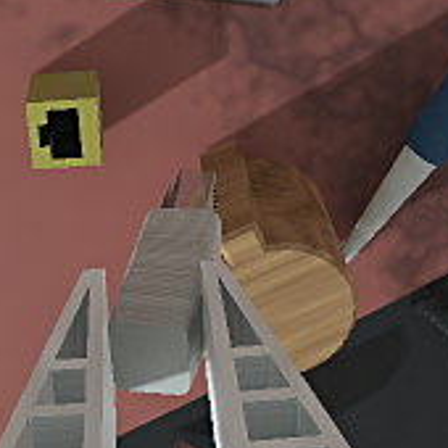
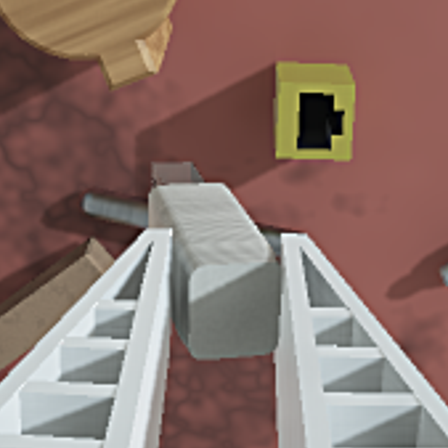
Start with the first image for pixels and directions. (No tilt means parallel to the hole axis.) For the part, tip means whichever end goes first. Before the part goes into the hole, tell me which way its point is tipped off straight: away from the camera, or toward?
Toward

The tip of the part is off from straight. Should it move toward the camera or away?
away

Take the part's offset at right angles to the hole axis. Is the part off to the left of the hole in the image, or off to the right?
It's off to the right.

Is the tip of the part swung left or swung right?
It's swung right.

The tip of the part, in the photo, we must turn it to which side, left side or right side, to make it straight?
left

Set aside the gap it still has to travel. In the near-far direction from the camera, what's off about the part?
It's too near the camera.
